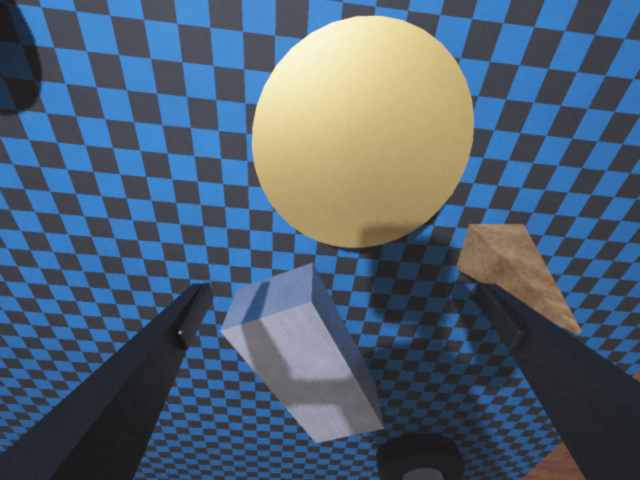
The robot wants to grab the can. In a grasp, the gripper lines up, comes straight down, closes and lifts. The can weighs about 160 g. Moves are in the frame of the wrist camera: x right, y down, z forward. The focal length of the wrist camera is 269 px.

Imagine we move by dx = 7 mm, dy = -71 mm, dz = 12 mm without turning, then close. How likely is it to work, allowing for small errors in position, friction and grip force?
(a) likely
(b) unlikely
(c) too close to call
a

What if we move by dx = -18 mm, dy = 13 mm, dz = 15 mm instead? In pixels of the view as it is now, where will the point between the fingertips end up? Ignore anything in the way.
(302, 311)

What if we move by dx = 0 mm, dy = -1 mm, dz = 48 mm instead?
(336, 273)

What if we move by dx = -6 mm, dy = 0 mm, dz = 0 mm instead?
(328, 290)

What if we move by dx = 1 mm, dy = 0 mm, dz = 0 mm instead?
(346, 288)
